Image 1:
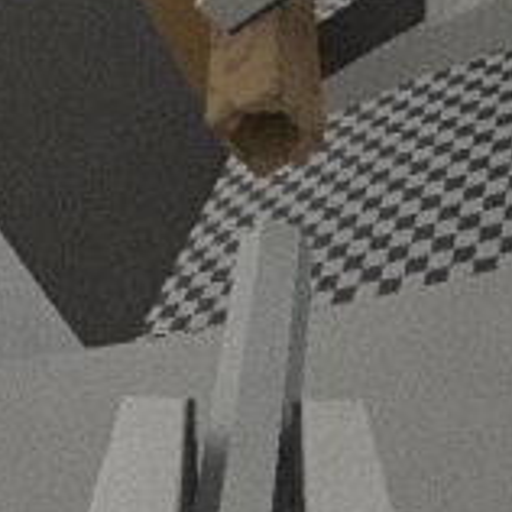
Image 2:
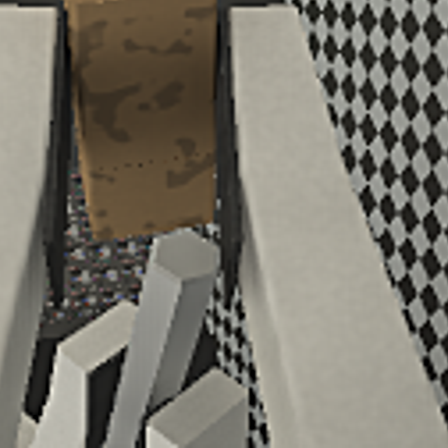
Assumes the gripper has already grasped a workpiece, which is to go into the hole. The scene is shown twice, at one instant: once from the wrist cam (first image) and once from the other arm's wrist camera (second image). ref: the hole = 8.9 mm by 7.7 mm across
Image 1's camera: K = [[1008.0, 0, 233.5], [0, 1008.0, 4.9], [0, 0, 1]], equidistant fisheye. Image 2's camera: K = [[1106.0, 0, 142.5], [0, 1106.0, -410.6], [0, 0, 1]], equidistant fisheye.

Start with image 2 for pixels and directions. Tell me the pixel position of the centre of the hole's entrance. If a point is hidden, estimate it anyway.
[145, 195]

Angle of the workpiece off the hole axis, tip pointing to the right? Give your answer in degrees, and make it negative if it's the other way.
9

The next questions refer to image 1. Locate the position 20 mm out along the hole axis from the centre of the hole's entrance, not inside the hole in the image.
[266, 264]

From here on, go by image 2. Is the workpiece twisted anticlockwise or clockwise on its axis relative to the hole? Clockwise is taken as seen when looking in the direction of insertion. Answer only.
clockwise

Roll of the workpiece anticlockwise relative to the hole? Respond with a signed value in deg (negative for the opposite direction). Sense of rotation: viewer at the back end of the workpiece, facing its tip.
-12

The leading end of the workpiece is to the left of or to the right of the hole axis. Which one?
right

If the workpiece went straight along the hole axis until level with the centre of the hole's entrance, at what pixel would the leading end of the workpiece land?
[185, 178]

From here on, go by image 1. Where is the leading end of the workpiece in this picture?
[276, 244]

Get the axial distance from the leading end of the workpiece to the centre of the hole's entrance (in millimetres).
13.3 mm

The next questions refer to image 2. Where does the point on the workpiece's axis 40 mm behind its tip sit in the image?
[137, 424]

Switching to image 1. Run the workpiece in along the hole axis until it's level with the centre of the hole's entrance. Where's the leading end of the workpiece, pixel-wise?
[275, 162]

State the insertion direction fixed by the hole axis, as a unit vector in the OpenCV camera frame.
[0.02, -0.57, 0.82]

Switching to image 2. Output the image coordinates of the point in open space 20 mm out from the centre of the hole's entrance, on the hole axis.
[150, 303]

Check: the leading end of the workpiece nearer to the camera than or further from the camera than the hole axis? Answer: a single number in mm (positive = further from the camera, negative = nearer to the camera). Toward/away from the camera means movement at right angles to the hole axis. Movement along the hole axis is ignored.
2.1

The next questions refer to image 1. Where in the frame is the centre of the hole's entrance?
[266, 136]

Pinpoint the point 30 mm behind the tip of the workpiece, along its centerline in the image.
[249, 457]

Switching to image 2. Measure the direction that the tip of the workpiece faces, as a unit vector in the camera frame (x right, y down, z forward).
[0.13, -0.94, -0.32]

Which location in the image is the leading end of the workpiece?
[186, 254]

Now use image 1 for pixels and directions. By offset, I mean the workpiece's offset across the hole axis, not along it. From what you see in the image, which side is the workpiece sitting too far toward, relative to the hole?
The right

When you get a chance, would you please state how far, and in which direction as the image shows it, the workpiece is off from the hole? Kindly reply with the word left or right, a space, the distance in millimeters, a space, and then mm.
right 1.1 mm
